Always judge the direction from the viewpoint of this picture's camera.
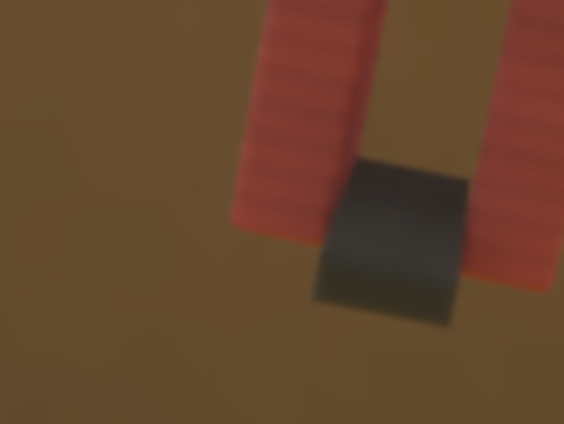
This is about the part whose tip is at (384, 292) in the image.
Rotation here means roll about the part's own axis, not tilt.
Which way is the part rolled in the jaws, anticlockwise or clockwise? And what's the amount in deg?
0.0°
